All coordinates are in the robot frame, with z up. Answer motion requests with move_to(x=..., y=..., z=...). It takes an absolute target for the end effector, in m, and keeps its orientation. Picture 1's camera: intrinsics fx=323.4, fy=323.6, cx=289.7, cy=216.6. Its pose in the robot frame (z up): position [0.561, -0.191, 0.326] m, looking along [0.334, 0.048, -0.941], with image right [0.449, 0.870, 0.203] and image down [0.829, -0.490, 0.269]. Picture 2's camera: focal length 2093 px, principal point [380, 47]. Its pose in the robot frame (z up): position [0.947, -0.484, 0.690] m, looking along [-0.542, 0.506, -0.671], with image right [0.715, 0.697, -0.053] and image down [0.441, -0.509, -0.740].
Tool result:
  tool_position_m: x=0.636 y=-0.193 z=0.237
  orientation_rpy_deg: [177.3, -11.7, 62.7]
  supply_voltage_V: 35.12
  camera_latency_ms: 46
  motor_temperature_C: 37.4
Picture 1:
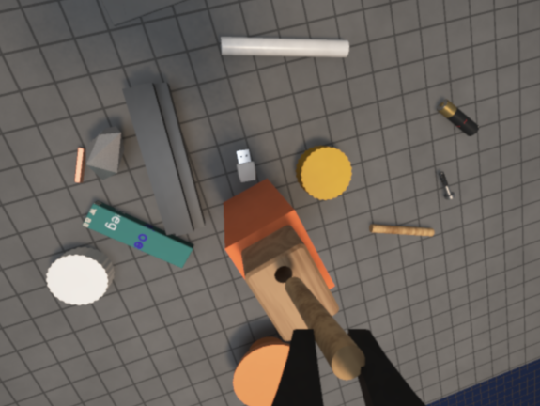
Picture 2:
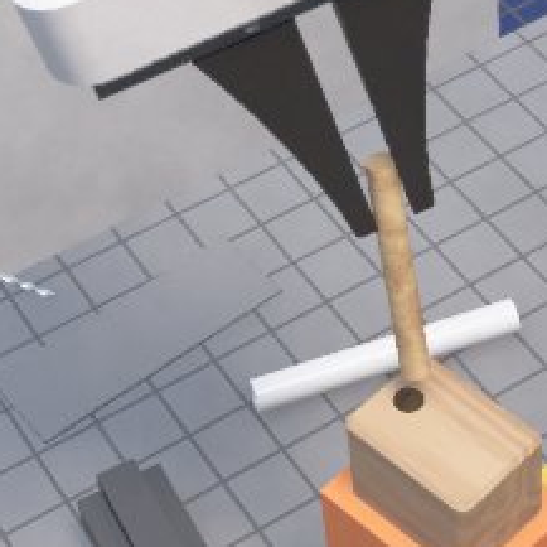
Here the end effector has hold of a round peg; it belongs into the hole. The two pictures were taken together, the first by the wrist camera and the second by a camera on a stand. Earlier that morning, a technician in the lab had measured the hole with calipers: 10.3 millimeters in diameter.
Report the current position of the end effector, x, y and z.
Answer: x=0.636 y=-0.193 z=0.237
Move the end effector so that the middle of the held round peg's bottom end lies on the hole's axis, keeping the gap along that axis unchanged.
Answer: move_to(x=0.635, y=-0.195, z=0.237)
